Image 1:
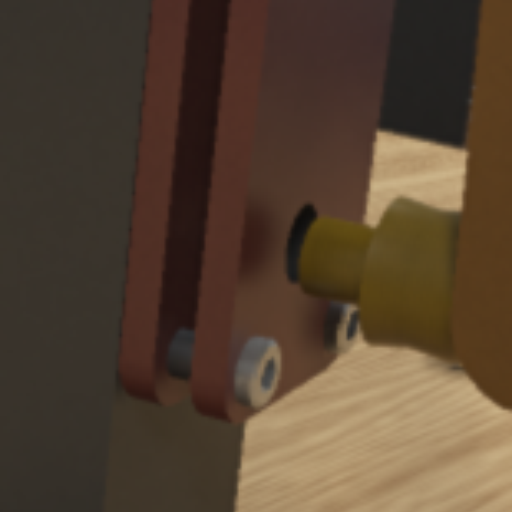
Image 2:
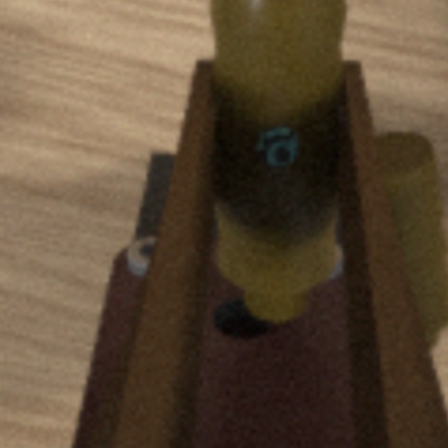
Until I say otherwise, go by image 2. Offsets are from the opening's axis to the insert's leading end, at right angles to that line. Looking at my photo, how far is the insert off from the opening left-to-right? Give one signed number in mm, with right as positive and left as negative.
+4.1 mm

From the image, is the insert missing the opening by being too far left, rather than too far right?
No
